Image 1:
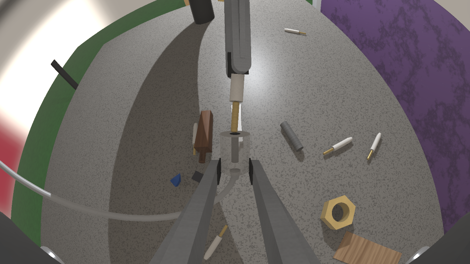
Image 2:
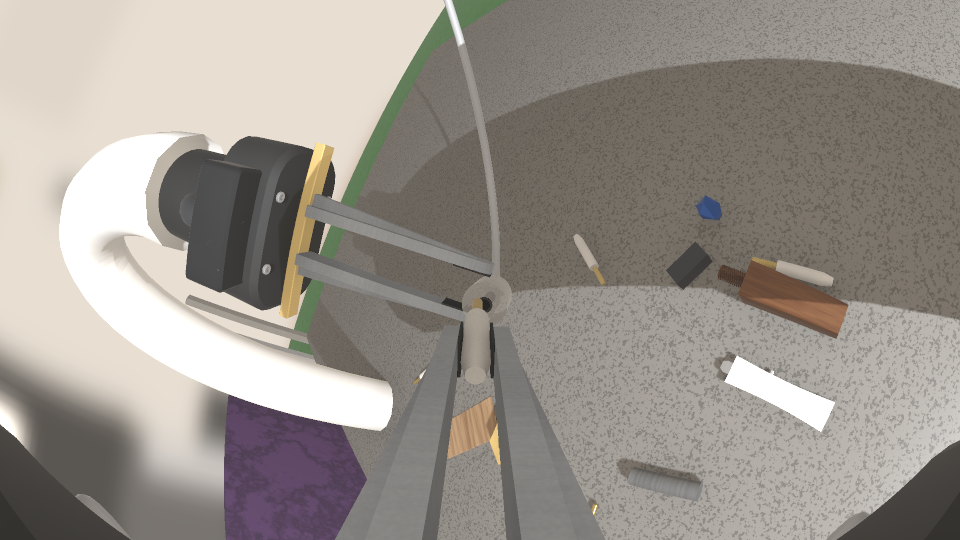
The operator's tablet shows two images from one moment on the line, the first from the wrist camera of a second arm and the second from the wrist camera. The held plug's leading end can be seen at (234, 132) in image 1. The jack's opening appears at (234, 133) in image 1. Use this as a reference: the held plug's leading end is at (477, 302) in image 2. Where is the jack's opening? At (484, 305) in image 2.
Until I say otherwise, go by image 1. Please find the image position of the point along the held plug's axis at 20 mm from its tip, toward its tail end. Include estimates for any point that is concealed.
(236, 98)

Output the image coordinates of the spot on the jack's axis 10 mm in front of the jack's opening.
(234, 117)

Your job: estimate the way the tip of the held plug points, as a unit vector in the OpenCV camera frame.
[-0.07, 1.00, 0.02]

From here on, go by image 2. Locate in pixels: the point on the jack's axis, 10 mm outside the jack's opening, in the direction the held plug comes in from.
(480, 310)

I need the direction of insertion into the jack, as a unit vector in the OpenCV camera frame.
[0.16, -0.11, 0.98]

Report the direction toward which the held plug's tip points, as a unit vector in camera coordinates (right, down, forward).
[0.00, -0.23, 0.97]

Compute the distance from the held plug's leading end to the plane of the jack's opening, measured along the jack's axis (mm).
1.5

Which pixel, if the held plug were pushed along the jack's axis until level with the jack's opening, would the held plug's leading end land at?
(478, 301)

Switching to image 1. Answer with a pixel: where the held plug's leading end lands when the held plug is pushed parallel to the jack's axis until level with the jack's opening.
(234, 134)

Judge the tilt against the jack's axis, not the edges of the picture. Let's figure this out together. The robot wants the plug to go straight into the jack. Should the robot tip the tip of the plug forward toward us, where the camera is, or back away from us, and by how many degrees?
Back away from us, 11 degrees.

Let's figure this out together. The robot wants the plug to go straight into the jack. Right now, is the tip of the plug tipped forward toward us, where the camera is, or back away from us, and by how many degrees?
Forward toward us, 11 degrees.

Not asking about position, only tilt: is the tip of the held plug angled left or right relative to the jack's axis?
Left

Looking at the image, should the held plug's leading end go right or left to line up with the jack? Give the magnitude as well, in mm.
0.5 mm right

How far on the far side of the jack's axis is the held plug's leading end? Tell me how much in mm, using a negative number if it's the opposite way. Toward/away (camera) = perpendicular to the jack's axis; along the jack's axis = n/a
-2.7

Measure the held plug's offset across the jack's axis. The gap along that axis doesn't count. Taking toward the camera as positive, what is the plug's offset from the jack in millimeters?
2.7 mm
